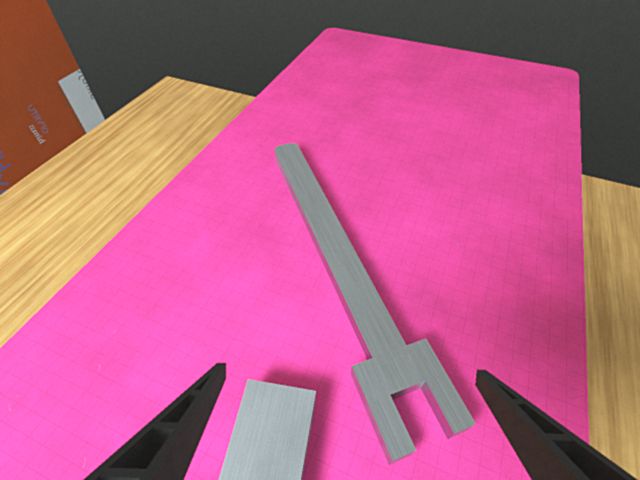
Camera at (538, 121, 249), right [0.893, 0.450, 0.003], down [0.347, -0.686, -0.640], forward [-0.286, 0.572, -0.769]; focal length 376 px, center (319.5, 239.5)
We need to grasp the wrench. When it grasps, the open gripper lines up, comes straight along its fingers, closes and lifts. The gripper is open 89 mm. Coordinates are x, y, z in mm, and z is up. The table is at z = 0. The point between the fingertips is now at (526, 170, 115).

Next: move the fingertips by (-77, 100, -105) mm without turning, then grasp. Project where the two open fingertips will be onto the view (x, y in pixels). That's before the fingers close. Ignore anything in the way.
(246, 263) and (360, 266)

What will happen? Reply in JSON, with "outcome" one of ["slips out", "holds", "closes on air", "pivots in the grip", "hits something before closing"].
{"outcome": "hits something before closing"}

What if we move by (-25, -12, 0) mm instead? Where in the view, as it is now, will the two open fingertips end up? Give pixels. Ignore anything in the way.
(148, 368) and (396, 375)

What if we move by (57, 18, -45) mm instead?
(377, 430) and (584, 437)
